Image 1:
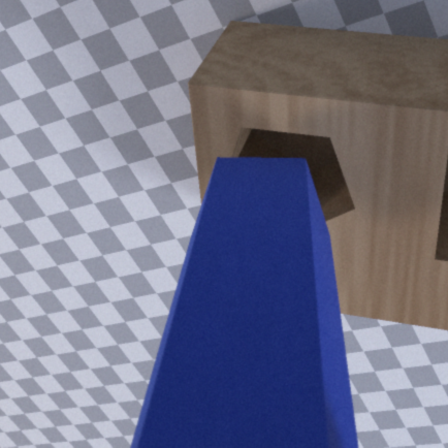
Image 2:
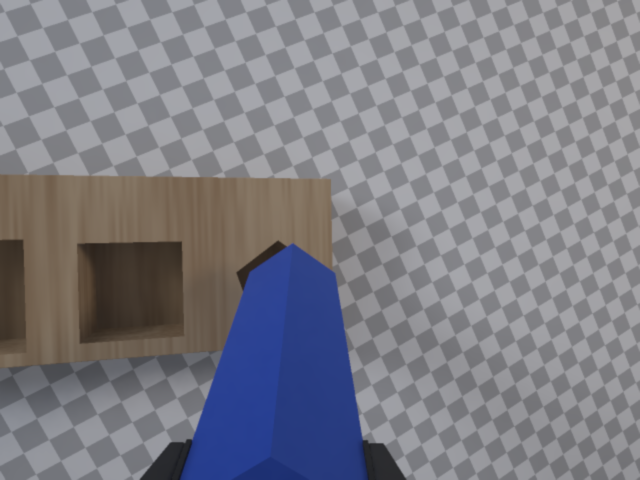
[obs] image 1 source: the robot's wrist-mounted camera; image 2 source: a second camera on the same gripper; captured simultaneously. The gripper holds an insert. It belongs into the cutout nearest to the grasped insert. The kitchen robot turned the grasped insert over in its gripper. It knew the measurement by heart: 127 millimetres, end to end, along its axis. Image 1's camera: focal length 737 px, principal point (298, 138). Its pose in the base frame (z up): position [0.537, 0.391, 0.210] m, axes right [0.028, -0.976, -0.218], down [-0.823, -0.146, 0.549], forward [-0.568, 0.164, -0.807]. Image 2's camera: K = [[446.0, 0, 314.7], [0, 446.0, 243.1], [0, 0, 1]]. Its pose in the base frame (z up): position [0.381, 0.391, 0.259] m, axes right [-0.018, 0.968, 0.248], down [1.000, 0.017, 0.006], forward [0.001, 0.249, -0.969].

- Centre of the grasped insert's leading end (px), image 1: (261, 213)
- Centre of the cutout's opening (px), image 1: (286, 181)
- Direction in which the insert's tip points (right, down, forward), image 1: [-0.02, -0.30, 0.95]
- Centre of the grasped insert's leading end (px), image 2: (292, 285)
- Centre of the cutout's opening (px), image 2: (279, 284)
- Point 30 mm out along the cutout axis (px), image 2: (290, 291)
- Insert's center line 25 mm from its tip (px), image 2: (290, 309)
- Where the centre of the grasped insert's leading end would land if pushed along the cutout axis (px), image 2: (286, 282)
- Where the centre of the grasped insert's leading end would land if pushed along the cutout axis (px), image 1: (273, 182)
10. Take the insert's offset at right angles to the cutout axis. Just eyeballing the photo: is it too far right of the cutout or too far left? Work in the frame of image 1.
It's too far left.
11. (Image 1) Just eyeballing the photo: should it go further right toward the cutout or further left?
It should go further right.
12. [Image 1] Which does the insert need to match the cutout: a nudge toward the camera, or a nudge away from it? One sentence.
It needs a nudge toward the camera.
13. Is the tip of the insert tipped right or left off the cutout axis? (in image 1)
Left
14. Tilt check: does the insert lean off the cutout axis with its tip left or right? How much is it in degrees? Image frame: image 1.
7° left
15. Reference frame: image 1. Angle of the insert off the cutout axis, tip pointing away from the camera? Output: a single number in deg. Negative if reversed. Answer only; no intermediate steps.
20
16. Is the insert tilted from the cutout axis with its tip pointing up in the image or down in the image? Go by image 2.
Up
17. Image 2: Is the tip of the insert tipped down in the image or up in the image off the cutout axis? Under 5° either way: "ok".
Up
